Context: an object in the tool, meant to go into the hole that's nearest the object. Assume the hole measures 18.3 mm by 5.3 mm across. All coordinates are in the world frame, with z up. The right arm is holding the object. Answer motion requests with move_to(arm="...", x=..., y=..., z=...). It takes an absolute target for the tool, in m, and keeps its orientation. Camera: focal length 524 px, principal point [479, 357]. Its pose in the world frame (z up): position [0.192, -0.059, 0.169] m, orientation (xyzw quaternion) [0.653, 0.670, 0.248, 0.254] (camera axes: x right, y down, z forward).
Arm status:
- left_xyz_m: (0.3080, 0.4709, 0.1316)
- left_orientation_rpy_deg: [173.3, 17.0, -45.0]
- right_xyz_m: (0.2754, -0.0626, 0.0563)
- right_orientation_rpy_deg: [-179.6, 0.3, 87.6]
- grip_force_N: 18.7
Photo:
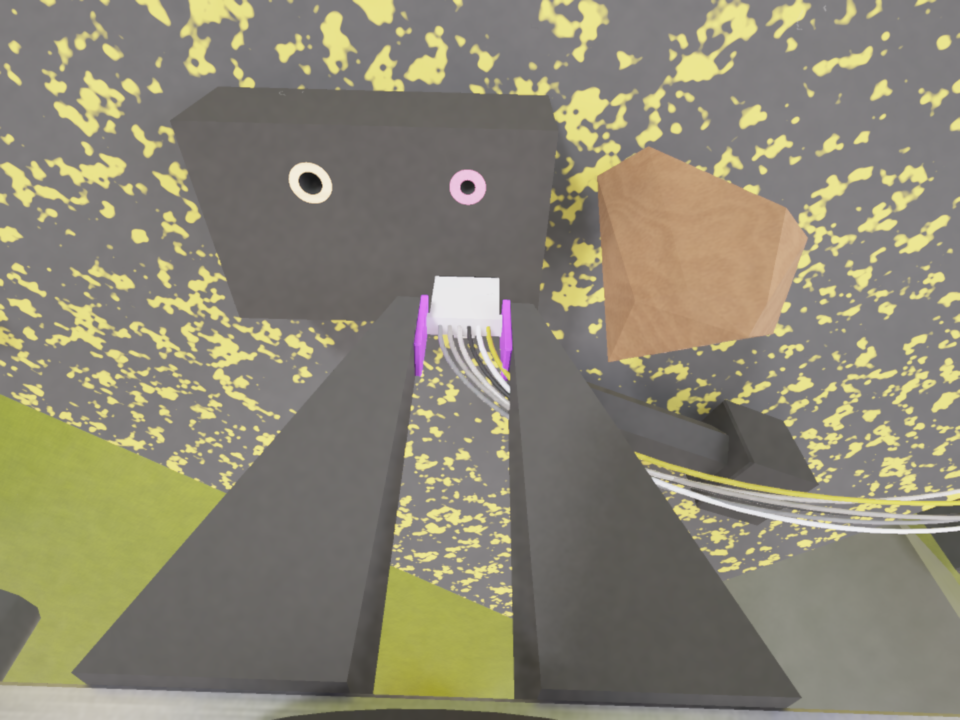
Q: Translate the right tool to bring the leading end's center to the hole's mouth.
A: move_to(arm="right", x=0.2818, y=-0.0629, z=0.0463)
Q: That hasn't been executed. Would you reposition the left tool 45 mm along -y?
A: move_to(arm="left", x=0.3080, y=0.4259, z=0.1316)
